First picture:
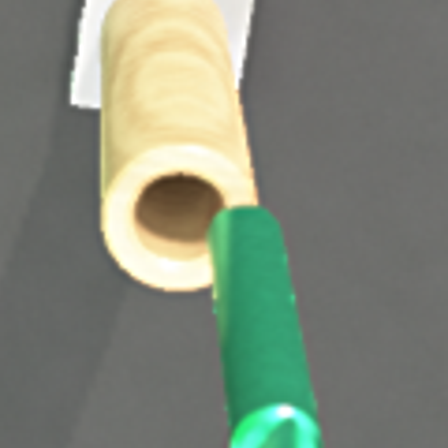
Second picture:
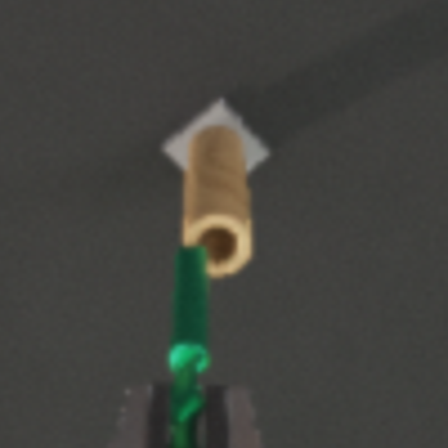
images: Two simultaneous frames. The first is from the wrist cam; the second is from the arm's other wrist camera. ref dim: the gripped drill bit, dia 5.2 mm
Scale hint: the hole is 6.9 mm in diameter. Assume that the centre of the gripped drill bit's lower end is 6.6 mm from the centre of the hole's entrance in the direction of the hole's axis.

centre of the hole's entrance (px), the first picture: [180, 220]
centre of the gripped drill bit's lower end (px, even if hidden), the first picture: [244, 235]
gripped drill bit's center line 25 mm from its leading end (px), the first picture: [269, 398]
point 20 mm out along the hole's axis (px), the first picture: [191, 338]
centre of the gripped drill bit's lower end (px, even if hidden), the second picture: [191, 256]
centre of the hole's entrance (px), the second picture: [217, 246]
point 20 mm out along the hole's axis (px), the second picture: [218, 304]
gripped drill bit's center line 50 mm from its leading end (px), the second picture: [187, 438]
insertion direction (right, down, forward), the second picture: [-0.01, -0.53, 0.85]
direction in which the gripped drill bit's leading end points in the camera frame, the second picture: [-0.01, -0.53, 0.85]
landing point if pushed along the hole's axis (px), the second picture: [192, 238]
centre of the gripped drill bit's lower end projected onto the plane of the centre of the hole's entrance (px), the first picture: [238, 199]
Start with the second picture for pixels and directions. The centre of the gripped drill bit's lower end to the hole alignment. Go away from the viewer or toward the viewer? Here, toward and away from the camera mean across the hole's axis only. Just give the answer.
away
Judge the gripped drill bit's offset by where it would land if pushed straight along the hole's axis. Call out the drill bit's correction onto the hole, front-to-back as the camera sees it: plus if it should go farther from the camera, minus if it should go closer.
+1 mm
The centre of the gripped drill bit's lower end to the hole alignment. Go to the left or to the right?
right
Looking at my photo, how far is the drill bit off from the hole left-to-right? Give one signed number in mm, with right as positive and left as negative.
-4 mm
